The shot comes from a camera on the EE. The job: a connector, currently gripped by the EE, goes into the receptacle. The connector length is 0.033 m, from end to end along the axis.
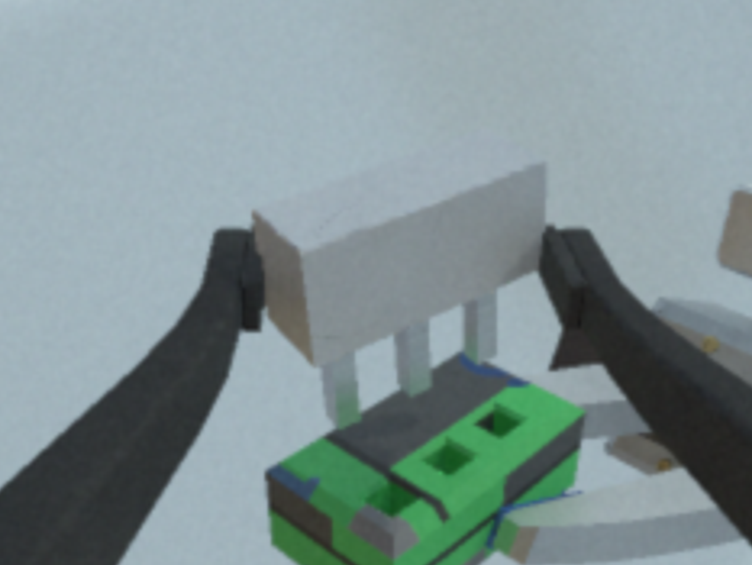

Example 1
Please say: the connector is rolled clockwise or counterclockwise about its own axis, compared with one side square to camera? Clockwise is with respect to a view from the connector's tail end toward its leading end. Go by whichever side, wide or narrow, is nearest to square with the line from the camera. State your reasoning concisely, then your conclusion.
Across its leading end, its midline runs from (332, 422) to (489, 350)
Square to the camera, that would run from (319, 389) to (508, 380)
So it's rolled about 32° counterclockwise
=> counterclockwise
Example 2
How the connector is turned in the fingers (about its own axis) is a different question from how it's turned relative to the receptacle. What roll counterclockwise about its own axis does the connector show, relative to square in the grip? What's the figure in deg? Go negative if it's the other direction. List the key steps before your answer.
Across its leading end, its midline runs from (332, 422) to (489, 350)
Square in the fingers, that would run from (319, 392) to (507, 377)
So it's rolled about 30° counterclockwise
=> 30
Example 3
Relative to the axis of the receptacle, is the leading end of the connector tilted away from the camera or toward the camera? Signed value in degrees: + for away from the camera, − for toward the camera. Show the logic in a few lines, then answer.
Leading end at (414, 385)
30 mm back along its center line: (404, 206)
If it were straight, that would be at (416, 197)
The difference has a component of 7.9 px toward the camera
At about 3.24 px/mm, that's 7.9 / 3.24 = 2.4 mm
Its tail end leans asin(2.4 / 30) = 5° that way, so its leading end points away from the camera
=> 5
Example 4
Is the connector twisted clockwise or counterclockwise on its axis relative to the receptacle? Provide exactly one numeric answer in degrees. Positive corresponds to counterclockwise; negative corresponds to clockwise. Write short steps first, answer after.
Across its leading end, its midline runs from (332, 422) to (489, 350)
Matched to the receptacle, that would run from (346, 434) to (474, 340)
So it's rolled about 14° clockwise
=> -14
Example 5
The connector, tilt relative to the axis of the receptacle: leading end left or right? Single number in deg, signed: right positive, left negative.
3
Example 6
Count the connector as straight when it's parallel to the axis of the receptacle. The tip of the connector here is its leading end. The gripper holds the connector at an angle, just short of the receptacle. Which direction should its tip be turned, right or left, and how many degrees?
Left, 3 degrees
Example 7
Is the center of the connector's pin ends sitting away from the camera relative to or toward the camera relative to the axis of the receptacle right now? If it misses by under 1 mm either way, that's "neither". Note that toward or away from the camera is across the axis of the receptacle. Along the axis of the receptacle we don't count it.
away
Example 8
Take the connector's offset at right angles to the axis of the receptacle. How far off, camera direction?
4.5 mm too far from the camera.
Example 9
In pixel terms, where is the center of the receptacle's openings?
(447, 456)
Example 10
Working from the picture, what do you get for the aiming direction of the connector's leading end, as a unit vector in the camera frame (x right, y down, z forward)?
[0.09, 0.86, 0.51]
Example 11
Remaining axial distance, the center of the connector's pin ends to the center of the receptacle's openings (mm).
9.5 mm
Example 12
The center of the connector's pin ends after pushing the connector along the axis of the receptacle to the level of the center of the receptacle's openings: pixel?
(412, 436)
